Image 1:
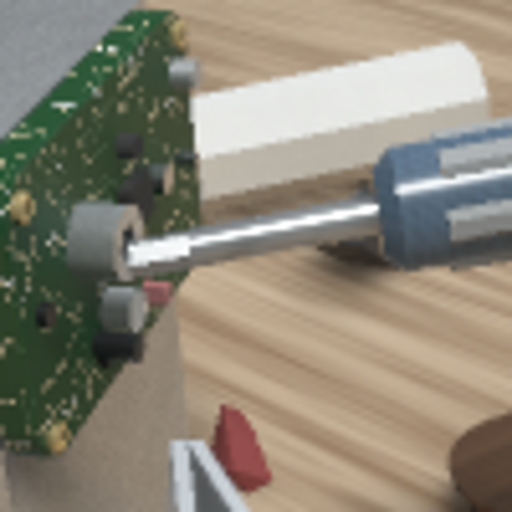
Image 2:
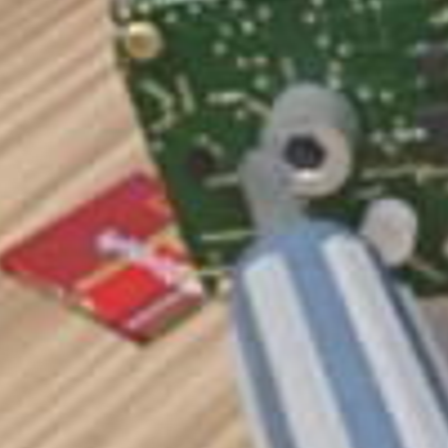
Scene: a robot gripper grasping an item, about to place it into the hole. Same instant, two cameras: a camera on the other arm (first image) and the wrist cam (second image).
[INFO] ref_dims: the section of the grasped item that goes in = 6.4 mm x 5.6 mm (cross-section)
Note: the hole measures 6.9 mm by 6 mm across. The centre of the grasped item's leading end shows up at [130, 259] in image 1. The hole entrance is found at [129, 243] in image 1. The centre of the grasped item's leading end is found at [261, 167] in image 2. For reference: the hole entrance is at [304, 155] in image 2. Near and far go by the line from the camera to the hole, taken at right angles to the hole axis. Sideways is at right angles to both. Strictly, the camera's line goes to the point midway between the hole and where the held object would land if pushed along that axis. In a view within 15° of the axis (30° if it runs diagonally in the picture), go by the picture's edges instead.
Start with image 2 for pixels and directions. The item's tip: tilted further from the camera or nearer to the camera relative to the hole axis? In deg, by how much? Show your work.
Tip at [261, 167]
50 mm back along its center line: [319, 321]
If it were straight, that would be at [181, 385]
The difference has a component of 88.0 px nearer to the camera
At about 6.5 px/mm, that's 88.0 / 6.5 = 13.5 mm
Its rear end leans asin(13.5 / 50) = 16° that way, so its tip points further from the camera
=> 16 degrees further
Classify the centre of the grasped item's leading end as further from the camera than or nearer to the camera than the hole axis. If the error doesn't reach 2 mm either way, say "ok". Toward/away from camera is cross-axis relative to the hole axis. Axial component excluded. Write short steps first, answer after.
Image 2: tip at [261, 167], hole at [304, 155]
Image 1: tip at [130, 259], hole at [129, 243]
Let g be the gap along the axis, d the offset away from image 2's camera, and s the offset to the right in image 2
s ≈ -5.0 mm
In image 2 it looks 3.6 mm out along the axis: 0.54 g + 0.84 d + 0.02 s = 3.6
In image 1 it looks 0.4 mm out along the axis: 0.93 g - 0.02 d + 0.37 s = 0.4
Solving: g = 2.5 mm, d = 2.8 mm
=> Further
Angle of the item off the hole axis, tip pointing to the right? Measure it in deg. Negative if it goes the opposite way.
-15
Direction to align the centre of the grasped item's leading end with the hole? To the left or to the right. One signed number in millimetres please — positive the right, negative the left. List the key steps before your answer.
Tip at [261, 167], hole at [304, 155]
Gap along the axis ≈ 2.5 mm
Pushed straight in, it lands at [264, 158]
Its miss has a component of 36.5 px to the left
Scale that way ≈ 7.26 px/mm
Offset = 36.5 / 7.26 = 5.0 mm
=> 5.0
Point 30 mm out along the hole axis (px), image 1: [301, 258]
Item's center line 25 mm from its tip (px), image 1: [281, 232]
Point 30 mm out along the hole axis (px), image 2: [263, 276]
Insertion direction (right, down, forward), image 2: [0.07, -0.68, 0.73]
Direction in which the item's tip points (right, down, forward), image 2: [-0.27, -0.54, 0.80]
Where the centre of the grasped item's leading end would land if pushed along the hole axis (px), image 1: [116, 258]
